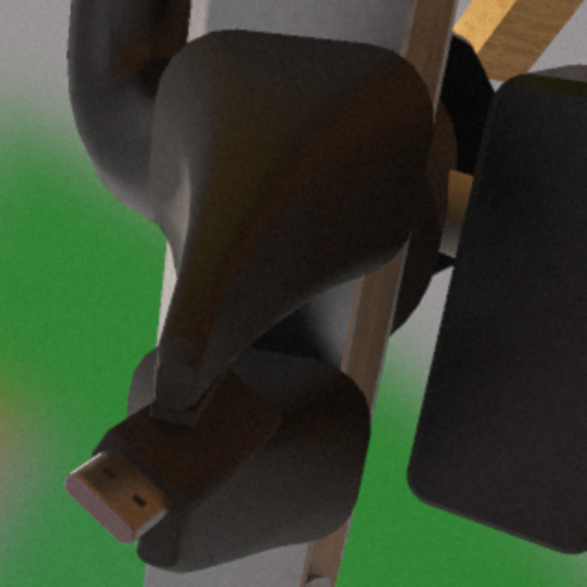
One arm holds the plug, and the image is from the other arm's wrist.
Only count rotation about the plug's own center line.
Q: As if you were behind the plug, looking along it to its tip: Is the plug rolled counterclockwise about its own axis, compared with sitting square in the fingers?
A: yes
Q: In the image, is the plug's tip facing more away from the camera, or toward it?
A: toward
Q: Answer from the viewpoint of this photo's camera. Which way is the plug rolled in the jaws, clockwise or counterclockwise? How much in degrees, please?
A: 28° clockwise
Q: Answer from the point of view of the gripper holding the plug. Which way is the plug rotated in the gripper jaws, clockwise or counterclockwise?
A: counterclockwise
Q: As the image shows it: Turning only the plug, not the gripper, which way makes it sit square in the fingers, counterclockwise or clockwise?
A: counterclockwise
